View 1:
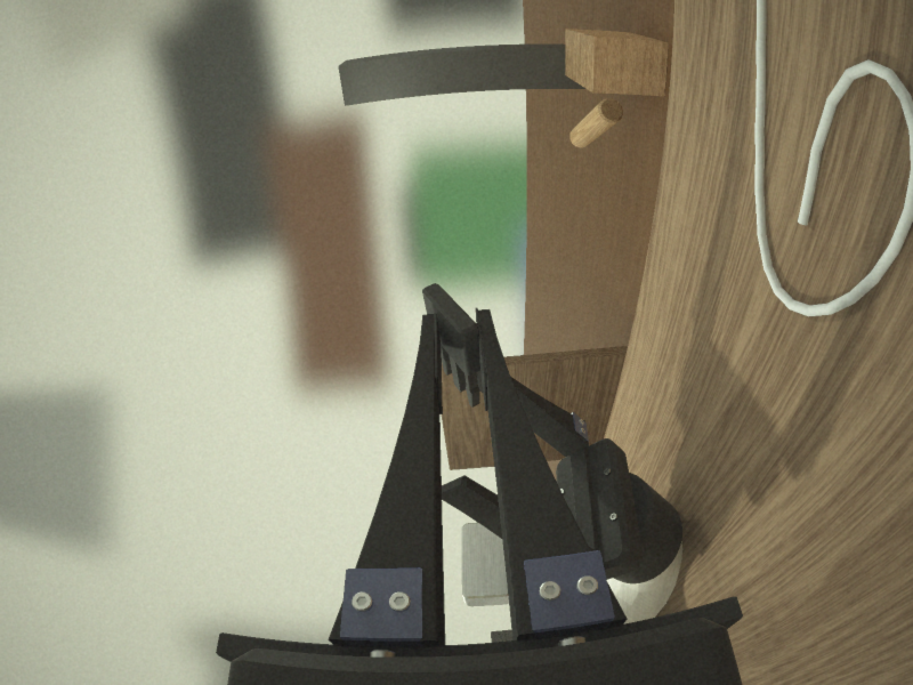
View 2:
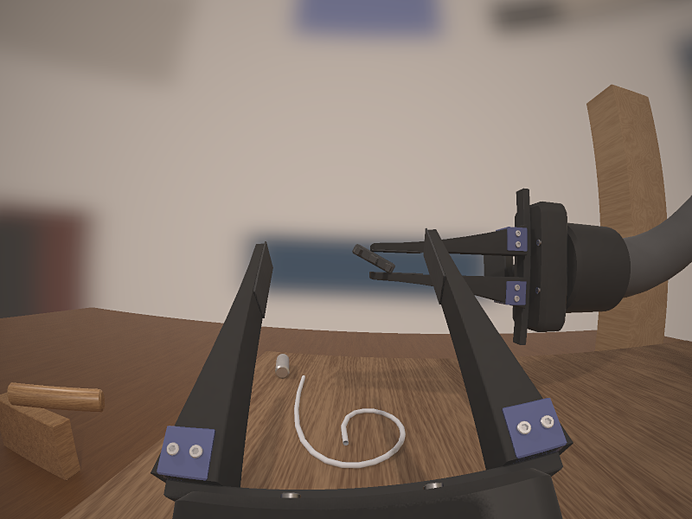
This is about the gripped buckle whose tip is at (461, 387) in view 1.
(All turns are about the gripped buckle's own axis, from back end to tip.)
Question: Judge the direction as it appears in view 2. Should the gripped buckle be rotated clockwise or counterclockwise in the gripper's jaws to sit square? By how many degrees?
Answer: counterclockwise, 27.4°
